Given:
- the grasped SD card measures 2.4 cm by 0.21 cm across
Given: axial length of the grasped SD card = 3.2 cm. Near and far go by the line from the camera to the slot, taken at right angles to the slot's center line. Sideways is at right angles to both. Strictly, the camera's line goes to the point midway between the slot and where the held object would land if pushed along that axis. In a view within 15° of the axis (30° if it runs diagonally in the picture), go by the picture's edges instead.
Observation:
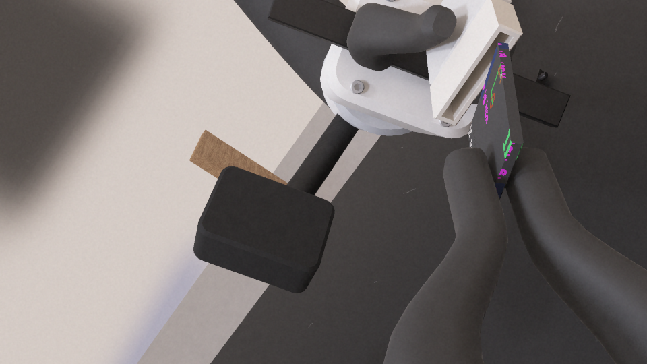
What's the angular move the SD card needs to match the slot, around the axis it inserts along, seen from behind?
17 degrees clockwise

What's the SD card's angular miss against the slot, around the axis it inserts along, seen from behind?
17 degrees counterclockwise

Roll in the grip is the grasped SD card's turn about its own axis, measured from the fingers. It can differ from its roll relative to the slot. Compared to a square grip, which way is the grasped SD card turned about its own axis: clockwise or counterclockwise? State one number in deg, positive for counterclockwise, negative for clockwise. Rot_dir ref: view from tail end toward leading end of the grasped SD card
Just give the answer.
-5

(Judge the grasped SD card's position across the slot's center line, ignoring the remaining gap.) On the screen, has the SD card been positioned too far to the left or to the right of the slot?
It has been positioned too far to the right.

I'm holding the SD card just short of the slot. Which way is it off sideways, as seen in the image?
Right.

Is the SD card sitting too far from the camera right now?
No

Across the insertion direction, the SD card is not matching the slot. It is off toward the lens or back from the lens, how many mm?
Toward the lens, 2 mm.

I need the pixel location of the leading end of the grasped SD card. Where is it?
(486, 90)

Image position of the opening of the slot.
(475, 79)

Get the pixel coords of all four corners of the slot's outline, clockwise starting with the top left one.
(500, 31), (513, 37), (453, 120), (441, 116)

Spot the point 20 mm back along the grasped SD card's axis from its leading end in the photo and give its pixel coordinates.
(492, 149)

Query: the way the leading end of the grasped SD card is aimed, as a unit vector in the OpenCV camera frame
[0.14, -0.69, 0.71]

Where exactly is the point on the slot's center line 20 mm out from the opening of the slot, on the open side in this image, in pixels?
(486, 132)

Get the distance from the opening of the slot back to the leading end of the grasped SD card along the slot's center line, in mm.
9

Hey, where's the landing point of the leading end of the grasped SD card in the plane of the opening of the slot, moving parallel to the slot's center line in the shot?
(482, 68)

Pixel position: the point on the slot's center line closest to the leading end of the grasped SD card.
(480, 100)

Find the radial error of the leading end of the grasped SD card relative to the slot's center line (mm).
3
